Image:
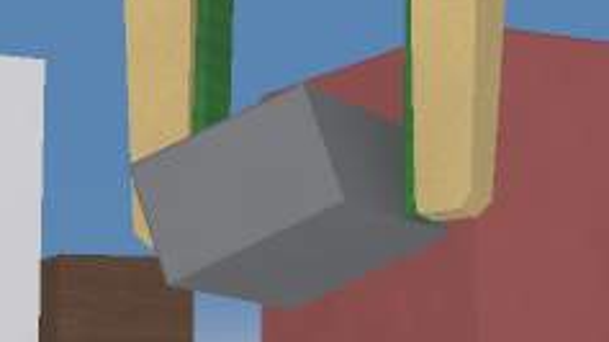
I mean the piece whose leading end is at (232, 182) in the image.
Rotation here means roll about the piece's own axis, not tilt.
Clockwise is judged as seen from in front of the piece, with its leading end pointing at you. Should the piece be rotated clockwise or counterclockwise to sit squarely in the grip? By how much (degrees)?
19° clockwise
